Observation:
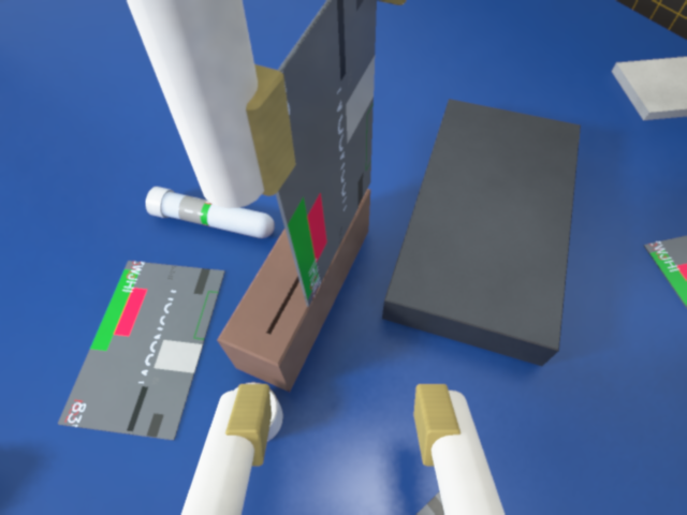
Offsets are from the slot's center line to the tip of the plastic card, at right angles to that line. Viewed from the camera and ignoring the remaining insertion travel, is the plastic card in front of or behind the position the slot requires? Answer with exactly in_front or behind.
in_front
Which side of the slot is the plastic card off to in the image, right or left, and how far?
Right, 18.1 mm
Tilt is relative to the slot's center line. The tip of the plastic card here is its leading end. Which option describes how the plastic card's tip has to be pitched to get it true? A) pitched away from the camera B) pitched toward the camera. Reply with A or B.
B
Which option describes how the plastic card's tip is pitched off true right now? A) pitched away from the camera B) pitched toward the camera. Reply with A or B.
A
